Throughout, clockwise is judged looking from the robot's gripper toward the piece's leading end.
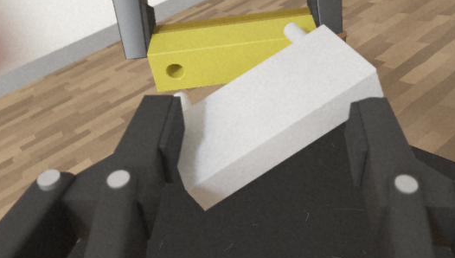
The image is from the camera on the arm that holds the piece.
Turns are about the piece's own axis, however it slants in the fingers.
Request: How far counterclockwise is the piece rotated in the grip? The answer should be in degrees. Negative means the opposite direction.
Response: 23.2
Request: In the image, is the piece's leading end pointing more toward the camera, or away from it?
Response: away
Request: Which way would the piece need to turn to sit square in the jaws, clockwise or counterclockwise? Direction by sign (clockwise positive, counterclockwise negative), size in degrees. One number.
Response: 23.2
